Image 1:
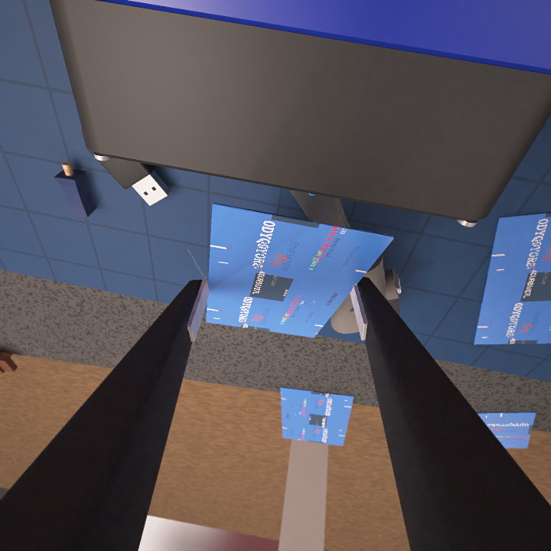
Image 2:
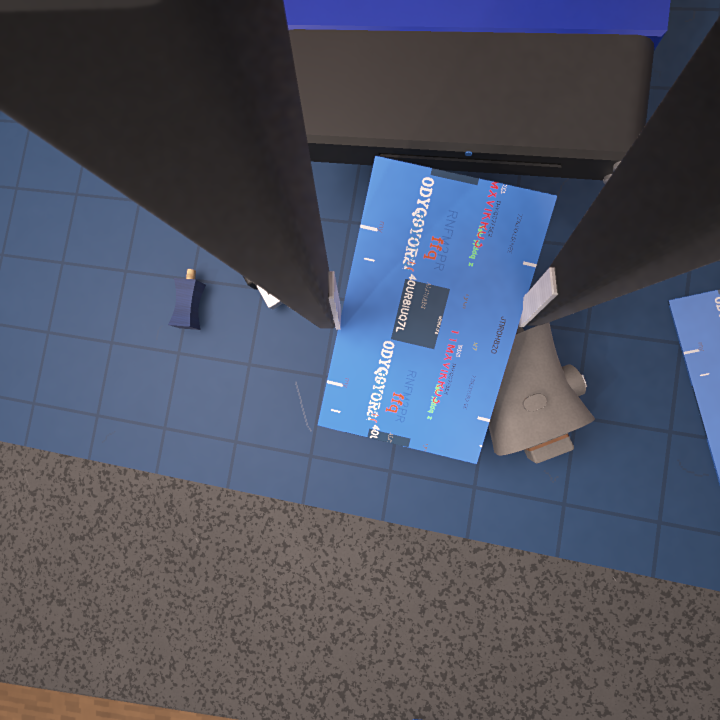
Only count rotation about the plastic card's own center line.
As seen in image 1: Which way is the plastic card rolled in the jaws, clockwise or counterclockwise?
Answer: clockwise
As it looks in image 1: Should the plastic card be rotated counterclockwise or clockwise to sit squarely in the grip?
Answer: counterclockwise
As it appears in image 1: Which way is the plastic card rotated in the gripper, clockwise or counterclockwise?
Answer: clockwise
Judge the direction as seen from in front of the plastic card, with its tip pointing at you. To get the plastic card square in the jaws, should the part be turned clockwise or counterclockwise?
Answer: counterclockwise
